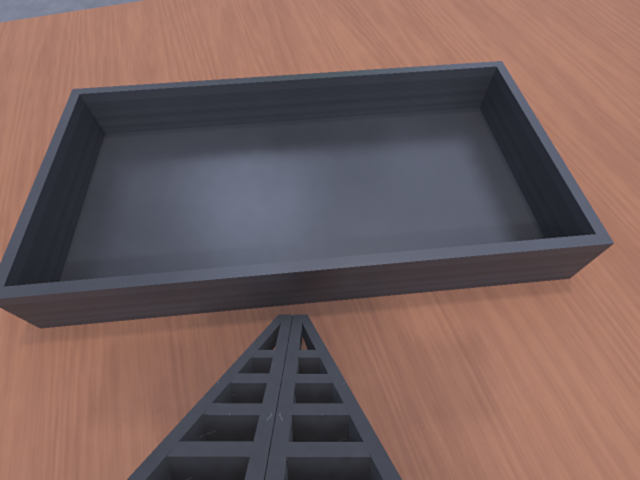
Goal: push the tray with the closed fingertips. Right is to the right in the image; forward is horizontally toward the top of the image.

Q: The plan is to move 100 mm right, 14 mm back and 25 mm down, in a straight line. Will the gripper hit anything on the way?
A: Yes
